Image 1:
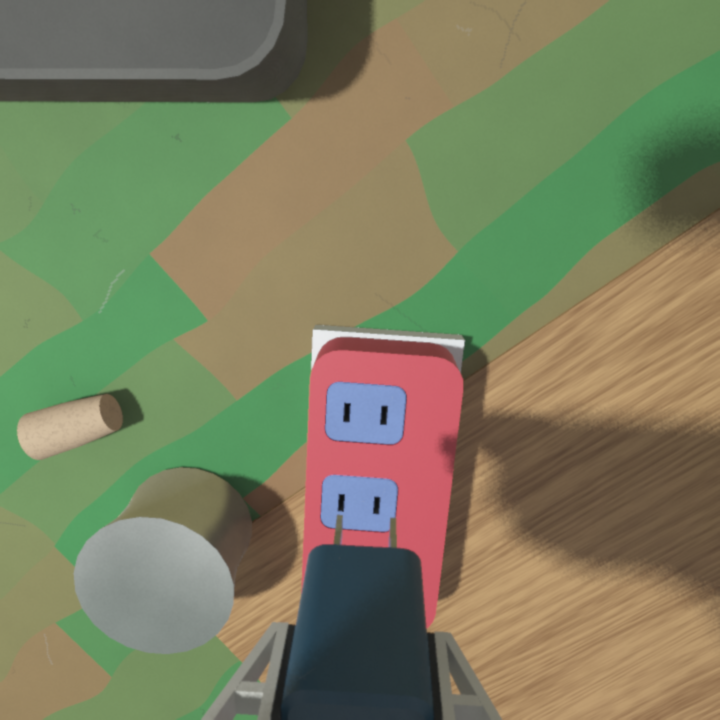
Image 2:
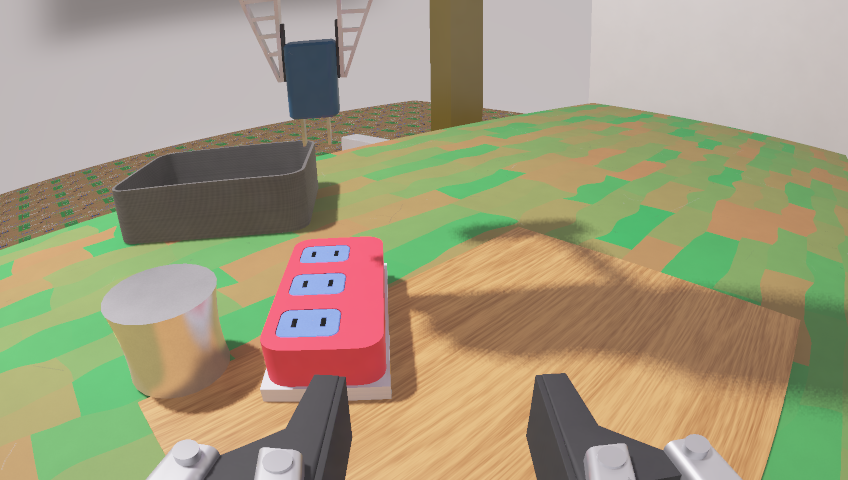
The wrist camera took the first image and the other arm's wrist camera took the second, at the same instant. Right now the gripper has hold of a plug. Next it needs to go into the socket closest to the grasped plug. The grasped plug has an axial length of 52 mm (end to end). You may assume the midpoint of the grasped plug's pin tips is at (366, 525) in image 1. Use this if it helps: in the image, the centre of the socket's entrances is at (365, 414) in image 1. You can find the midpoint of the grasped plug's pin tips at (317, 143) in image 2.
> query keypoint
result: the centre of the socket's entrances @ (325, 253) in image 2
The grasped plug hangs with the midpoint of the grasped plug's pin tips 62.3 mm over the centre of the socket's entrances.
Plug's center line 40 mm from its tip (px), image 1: (359, 670)
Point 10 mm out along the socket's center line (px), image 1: (364, 425)
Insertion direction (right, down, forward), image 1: [0.03, -0.29, 0.96]
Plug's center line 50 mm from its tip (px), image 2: (310, 45)
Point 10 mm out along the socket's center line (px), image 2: (323, 237)
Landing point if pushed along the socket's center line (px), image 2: (328, 256)
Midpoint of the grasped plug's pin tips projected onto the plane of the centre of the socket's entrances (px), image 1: (370, 424)
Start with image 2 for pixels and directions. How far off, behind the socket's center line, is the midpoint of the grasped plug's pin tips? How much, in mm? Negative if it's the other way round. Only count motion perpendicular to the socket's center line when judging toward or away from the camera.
-4.0
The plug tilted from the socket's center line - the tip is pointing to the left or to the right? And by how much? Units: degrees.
Right, 1°
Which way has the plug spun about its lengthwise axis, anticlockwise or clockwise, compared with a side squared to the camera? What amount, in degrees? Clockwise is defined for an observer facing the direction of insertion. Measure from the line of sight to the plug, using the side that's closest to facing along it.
Clockwise, 7°
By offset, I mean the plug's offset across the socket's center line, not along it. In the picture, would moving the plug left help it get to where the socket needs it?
Yes
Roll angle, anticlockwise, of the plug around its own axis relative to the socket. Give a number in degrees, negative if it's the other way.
1
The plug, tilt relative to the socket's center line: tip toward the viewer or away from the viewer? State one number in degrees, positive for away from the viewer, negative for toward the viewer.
6
